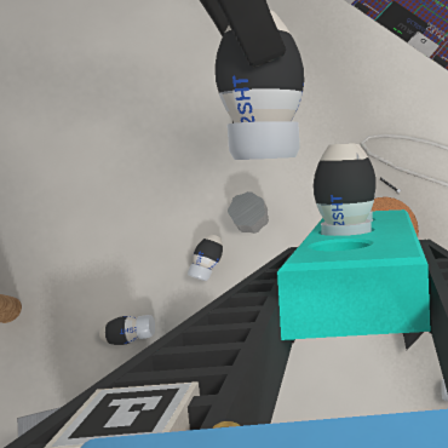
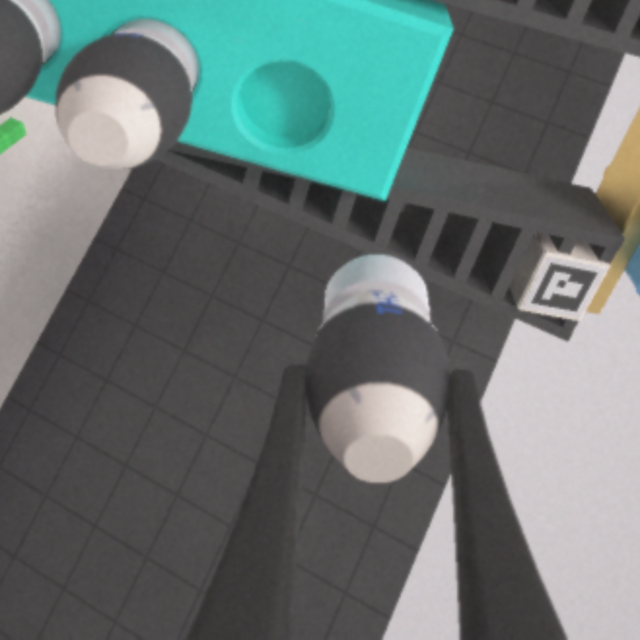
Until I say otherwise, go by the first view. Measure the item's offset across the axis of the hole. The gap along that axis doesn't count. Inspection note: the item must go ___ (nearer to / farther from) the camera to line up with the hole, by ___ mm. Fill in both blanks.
Farther from, 21 mm

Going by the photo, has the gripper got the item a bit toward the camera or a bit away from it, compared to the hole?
A bit toward the camera, 21 mm.

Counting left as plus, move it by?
-19 mm
